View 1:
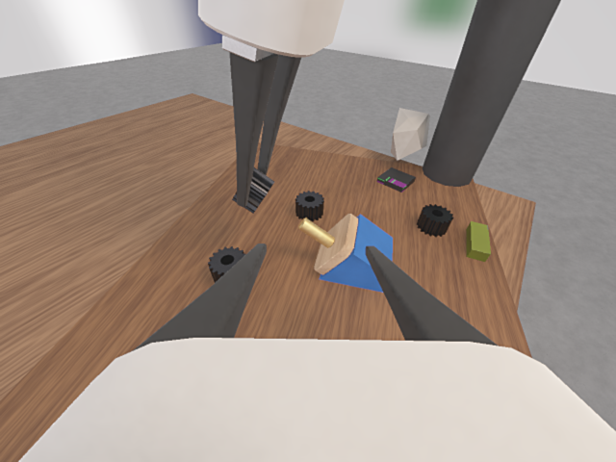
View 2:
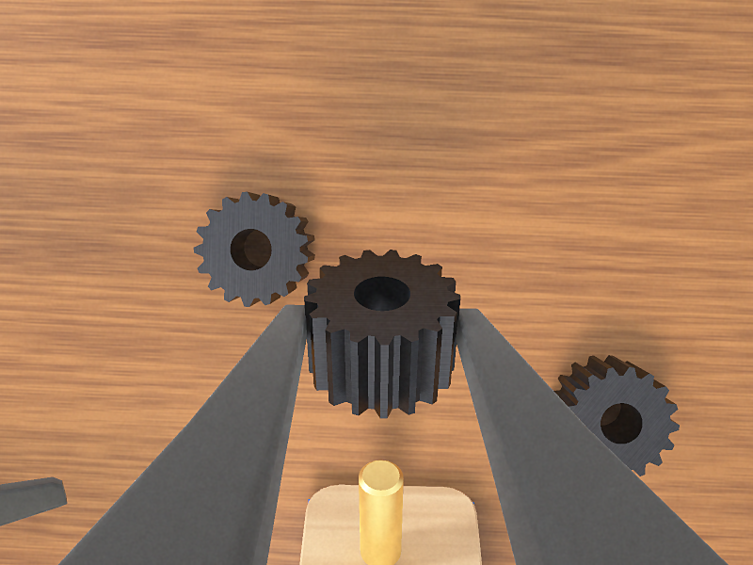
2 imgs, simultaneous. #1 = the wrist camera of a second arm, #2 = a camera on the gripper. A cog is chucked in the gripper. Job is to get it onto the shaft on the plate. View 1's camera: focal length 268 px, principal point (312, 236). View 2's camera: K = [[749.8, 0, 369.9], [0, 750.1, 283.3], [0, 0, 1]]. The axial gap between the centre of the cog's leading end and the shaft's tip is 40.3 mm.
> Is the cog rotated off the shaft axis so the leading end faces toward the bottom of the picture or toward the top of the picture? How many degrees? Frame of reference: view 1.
0°

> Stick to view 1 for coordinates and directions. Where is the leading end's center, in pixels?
(264, 197)

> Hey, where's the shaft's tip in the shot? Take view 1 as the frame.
(301, 222)

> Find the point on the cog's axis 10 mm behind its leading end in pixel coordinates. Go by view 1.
(254, 191)

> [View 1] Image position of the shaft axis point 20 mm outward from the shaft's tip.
(283, 210)

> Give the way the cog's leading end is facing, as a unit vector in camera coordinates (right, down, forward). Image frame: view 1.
[0.81, 0.54, 0.24]

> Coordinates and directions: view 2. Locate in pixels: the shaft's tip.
(381, 475)

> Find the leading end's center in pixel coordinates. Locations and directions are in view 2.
(381, 364)

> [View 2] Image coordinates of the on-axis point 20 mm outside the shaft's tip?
(381, 423)

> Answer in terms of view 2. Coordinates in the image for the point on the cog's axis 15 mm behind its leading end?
(381, 315)

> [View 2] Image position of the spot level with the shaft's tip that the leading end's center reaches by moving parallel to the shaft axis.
(381, 475)

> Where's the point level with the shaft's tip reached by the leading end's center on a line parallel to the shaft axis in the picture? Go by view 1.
(301, 222)

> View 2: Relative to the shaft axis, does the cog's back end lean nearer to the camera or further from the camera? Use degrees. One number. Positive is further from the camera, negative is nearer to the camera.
0
